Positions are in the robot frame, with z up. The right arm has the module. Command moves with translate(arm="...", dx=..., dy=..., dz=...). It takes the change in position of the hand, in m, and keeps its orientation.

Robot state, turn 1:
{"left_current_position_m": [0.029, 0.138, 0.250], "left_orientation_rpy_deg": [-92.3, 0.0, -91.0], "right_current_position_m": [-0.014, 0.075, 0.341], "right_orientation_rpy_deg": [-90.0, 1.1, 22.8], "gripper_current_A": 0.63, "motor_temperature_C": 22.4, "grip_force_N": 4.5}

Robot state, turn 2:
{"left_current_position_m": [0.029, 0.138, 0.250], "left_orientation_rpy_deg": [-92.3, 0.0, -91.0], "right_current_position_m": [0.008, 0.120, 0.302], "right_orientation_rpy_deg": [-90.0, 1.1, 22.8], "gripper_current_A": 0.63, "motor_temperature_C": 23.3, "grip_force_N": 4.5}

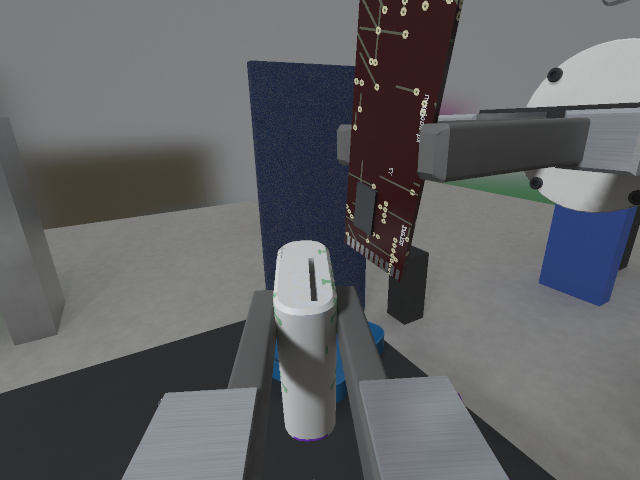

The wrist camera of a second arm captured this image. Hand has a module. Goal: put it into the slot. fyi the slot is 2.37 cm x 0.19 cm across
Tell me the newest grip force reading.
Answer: 4.5 N

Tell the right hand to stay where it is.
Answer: translate(arm="right", dx=0.000, dy=0.000, dz=0.000)
